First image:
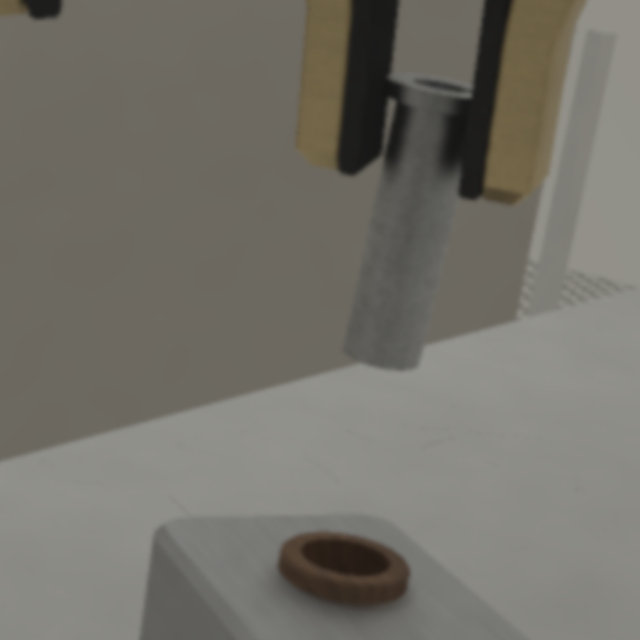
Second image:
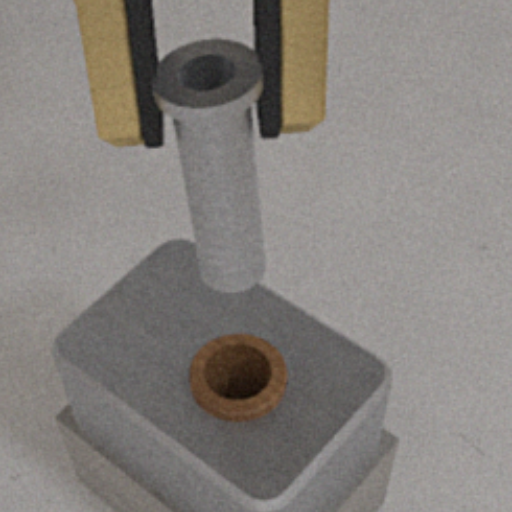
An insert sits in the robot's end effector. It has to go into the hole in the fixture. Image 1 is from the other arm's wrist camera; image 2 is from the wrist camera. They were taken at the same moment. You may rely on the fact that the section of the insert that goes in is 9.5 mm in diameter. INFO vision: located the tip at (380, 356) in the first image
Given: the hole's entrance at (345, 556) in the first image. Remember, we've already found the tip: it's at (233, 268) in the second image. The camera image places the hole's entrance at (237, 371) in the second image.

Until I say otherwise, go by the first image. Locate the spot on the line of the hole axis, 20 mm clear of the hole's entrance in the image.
(372, 407)
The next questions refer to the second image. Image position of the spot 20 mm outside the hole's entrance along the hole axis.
(234, 297)
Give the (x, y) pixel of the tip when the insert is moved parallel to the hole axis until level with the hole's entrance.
(238, 371)
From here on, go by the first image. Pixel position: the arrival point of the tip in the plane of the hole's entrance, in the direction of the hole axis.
(344, 557)
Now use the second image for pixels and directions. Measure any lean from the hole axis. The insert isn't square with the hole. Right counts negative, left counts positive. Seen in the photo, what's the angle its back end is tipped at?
3°
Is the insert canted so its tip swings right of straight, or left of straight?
Right
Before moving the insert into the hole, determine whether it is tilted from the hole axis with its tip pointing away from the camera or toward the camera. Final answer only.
toward
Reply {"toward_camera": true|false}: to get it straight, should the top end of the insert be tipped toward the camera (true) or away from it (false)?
{"toward_camera": true}
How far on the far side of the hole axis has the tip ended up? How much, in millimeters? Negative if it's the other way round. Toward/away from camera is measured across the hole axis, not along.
0.1
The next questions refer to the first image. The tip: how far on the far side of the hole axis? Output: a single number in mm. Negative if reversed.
-0.1
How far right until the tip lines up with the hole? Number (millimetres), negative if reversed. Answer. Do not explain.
0.1
